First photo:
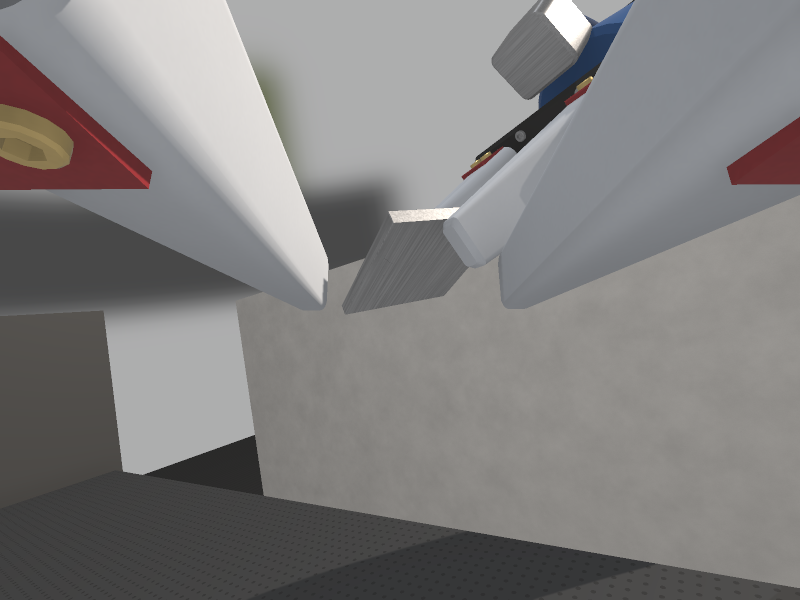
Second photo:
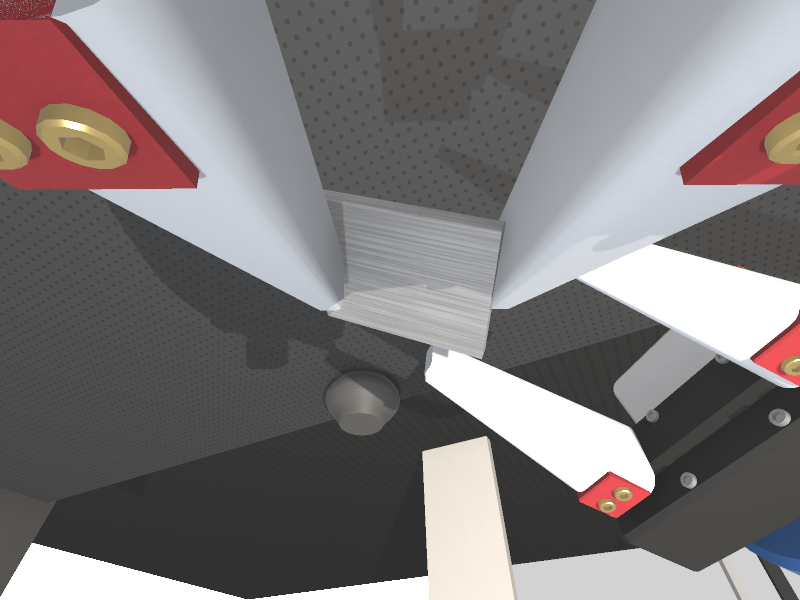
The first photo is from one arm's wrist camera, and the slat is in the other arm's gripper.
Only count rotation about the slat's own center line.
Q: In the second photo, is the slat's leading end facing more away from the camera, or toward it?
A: away
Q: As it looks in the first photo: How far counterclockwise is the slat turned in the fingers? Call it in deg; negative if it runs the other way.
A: 22
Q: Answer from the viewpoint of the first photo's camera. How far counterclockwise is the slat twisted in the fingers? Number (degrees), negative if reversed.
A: 22
